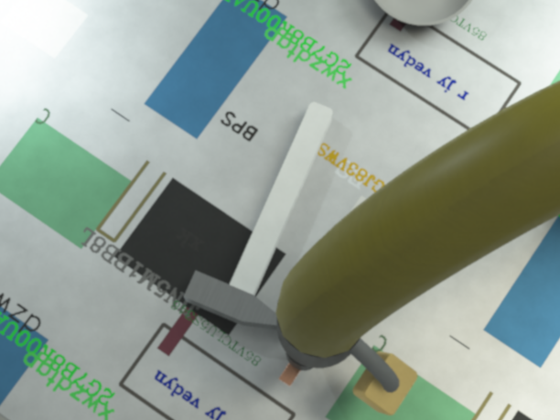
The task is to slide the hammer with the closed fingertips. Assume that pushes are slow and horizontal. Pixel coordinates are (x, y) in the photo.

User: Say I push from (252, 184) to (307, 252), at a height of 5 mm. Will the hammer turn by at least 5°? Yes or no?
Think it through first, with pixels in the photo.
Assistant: In the photo, it goes mostly down.
The center of mass is at (237, 291).
The push's line passes right of the center of mass.
Pushing down, right of the center of mass, turns it clockwise.
Answer: Yes
